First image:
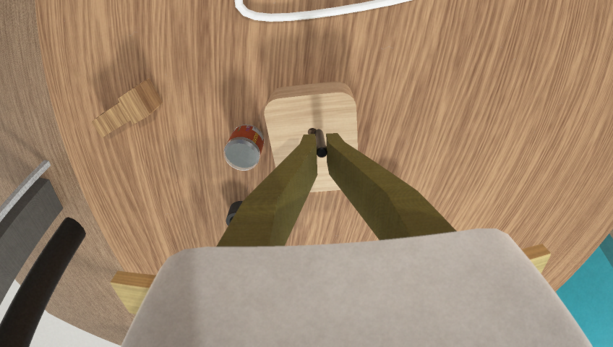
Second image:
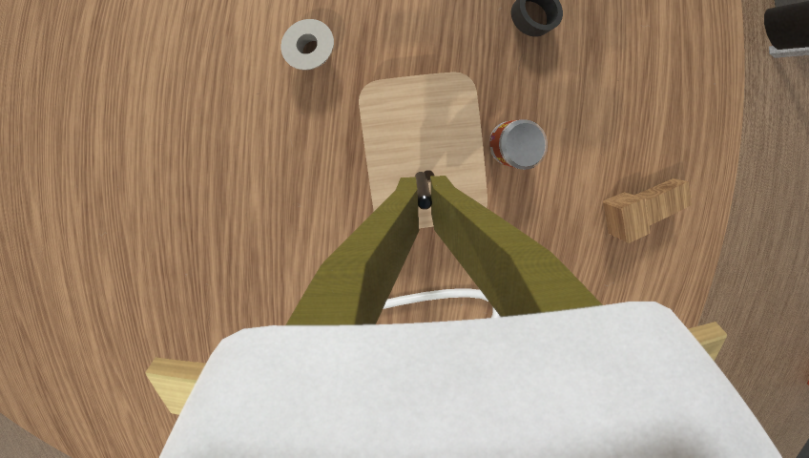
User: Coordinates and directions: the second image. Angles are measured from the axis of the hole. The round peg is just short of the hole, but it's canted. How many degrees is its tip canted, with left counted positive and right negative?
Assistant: -1.8°

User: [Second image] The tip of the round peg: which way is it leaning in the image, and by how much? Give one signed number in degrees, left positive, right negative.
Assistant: -1.8°

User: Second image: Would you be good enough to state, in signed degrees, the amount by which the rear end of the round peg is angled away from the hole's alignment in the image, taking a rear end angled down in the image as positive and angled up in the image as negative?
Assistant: +11.1°

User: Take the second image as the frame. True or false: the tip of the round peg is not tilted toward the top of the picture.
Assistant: False

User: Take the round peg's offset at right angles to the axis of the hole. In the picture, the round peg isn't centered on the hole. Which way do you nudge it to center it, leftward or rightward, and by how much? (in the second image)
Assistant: Rightward, 4.3 mm

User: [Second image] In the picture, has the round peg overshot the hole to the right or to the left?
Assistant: It has overshot to the left.
